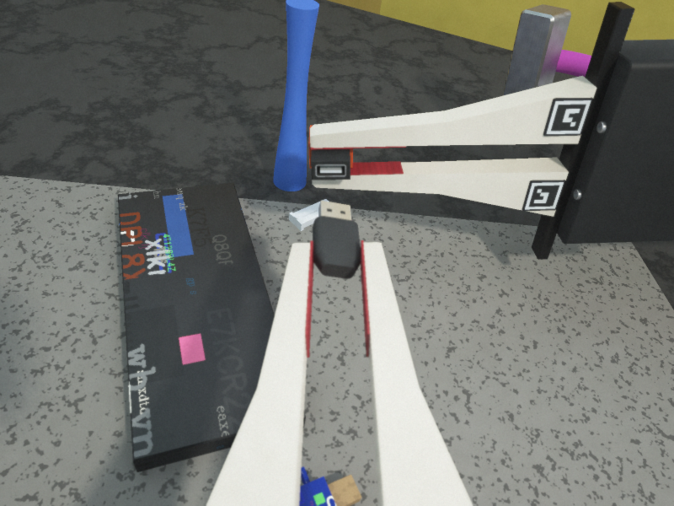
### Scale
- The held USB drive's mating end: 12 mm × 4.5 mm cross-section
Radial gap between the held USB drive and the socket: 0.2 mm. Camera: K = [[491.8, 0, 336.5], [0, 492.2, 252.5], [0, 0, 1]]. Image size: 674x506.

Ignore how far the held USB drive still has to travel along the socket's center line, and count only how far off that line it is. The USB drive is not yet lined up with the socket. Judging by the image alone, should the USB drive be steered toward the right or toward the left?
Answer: Toward the left

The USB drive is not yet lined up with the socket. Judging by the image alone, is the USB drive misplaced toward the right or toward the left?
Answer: Toward the right

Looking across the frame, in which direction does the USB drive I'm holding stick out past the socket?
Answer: To the right.

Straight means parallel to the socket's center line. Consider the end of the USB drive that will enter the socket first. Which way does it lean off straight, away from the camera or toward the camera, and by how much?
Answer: Toward the camera, 2°

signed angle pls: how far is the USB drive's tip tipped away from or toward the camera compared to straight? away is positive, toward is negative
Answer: -2°

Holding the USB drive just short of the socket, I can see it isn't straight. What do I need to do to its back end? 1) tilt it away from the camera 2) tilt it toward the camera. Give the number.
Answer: 2

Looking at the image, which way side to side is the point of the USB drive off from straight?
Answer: Left

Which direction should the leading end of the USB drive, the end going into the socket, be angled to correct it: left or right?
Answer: right

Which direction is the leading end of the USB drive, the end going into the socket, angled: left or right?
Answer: left

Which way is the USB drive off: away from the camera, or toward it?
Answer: toward

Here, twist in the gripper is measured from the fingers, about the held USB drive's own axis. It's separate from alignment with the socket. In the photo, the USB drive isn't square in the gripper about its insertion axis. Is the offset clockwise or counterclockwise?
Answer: Clockwise

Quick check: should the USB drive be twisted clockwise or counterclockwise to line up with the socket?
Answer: counterclockwise
